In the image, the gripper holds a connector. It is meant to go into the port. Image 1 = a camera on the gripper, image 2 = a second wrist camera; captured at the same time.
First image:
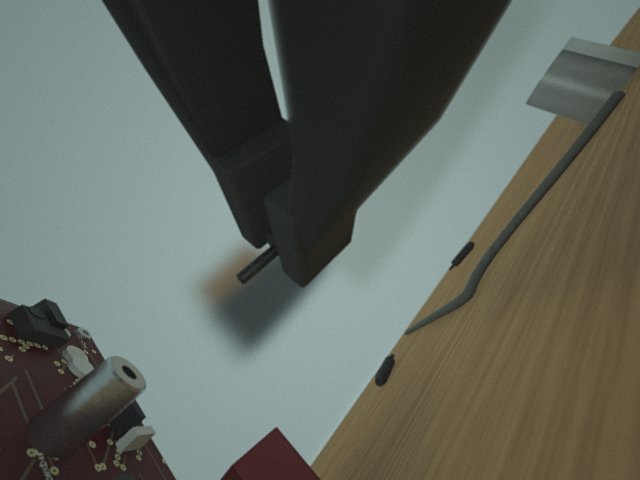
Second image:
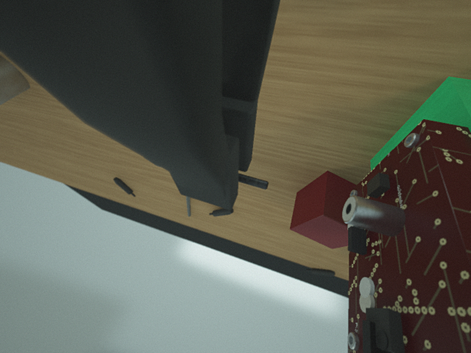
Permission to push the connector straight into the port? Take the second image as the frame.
Yes. It's lined up and straight, so guide it straight in.
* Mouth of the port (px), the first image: [129, 372]
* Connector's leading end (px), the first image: [239, 280]
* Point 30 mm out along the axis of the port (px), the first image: [238, 281]
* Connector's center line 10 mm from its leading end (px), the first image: [267, 257]
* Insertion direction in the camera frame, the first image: [-0.67, 0.62, -0.41]
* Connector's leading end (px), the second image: [267, 185]
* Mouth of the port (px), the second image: [348, 208]
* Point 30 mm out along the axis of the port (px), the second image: [269, 186]
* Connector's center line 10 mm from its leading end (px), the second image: [243, 179]
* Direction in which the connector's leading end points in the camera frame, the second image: [0.94, 0.28, -0.18]
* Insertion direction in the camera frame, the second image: [0.94, 0.27, -0.18]
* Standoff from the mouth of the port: 30.4 mm
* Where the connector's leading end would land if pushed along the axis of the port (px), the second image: [348, 208]
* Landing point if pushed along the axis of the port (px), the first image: [129, 372]
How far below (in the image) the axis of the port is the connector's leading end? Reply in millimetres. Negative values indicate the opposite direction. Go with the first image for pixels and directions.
0.0
